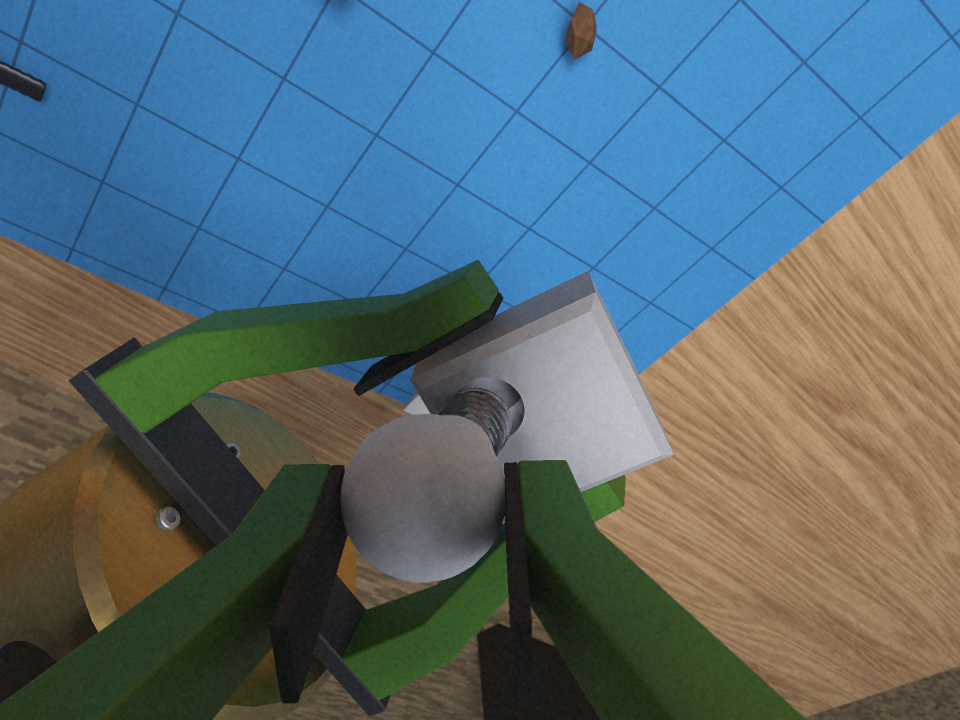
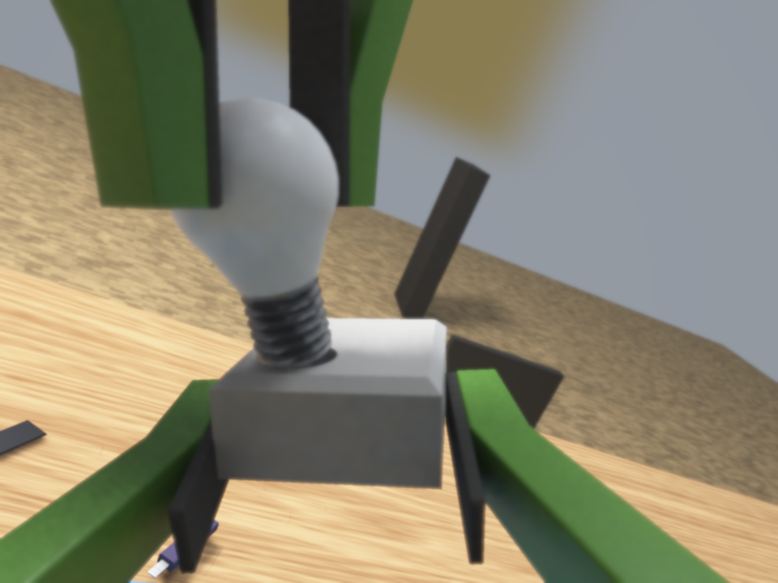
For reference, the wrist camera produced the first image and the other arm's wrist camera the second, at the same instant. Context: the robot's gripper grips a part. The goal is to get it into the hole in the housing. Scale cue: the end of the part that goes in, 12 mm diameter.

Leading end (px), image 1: (480, 418)
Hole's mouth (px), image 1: (488, 410)
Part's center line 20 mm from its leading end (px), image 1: (439, 475)
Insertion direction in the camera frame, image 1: [0.06, -0.36, 0.93]
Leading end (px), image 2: (295, 350)
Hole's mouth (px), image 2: (298, 355)
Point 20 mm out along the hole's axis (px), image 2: (291, 228)
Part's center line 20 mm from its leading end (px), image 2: (264, 227)
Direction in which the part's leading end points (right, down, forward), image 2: [0.16, 0.91, 0.39]
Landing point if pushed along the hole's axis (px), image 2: (296, 359)
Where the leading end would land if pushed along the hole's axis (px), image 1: (480, 414)
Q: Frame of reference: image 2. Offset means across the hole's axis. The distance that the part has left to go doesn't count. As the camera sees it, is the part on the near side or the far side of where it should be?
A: the near side
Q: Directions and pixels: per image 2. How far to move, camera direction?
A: 1.5 mm away from the camera.
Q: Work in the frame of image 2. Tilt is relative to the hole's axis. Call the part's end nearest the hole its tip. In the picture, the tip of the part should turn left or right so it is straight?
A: left
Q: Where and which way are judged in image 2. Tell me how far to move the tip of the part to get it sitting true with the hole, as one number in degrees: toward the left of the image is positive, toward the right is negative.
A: 10°
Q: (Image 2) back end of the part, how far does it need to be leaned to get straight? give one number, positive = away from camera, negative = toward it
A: +10°
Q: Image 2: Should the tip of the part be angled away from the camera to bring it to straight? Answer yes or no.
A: no
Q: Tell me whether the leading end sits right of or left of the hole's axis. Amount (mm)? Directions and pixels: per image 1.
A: 1.2 mm left
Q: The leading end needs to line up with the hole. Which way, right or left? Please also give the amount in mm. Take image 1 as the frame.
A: 1.2 mm right
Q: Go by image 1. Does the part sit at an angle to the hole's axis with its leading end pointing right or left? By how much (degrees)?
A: 14 degrees right
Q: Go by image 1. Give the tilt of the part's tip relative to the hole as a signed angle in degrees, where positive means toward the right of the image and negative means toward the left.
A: +14°
